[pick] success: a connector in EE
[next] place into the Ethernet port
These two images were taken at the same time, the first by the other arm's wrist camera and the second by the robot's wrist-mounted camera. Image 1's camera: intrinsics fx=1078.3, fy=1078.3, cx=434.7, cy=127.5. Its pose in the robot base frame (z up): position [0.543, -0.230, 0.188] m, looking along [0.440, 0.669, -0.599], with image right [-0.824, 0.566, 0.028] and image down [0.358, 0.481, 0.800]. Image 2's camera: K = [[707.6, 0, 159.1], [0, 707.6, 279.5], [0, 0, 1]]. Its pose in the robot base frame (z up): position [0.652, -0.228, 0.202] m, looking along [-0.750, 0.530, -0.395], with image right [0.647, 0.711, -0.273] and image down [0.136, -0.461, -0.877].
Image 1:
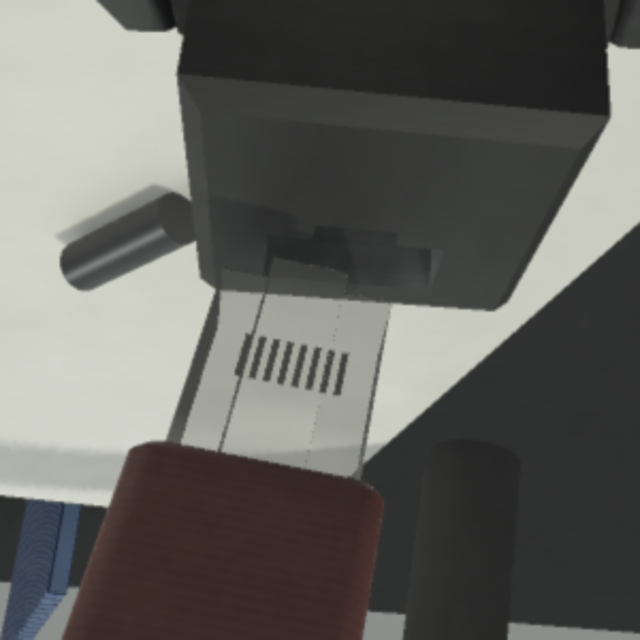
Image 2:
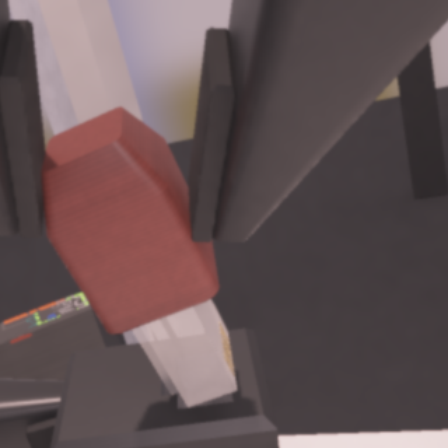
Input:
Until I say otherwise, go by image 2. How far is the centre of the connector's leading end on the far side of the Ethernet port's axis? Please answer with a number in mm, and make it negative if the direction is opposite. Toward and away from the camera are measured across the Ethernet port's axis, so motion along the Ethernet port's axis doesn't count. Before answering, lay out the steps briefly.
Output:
Image 2: leading end at [209, 369], Ethernet port at [202, 378]
Image 1: leading end at [303, 311], Ethernet port at [351, 263]
Let g be the gap along the axis, d the offset away from image 2's camera, and s the offset to the right in image 2
s ≈ 1.0 mm
In image 2 it looks 1.0 mm out along the axis: 0.82 g + 0.57 d = 1.0
In image 1 it looks -3.1 mm across the axis (right is positive): 1.0 d - 0.02 s = -3.1
Solving: g = 3.4 mm, d = -3.1 mm
So: -3.1
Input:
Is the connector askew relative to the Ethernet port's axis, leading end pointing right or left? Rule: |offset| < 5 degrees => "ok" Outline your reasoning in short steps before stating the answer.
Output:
Leading end at [209, 369]
30 mm back along its center line: [106, 181]
If it were straight, that would be at [175, 148]
The difference has a component of 72.3 px left
At about 9.0 px/mm, that's 72.3 / 9.0 = 8.0 mm
Its tail end leans asin(8.0 / 30) = 15° that way, so its leading end points right
So: Right
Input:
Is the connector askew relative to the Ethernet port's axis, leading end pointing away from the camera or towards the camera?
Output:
Away
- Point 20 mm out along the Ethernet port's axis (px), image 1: [329, 566]
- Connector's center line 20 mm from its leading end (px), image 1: [231, 596]
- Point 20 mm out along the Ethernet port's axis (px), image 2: [181, 246]
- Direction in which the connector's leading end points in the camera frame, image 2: [0.41, 0.75, 0.52]
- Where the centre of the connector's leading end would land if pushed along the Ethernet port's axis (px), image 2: [212, 389]
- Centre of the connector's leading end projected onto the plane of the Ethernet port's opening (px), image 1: [307, 266]
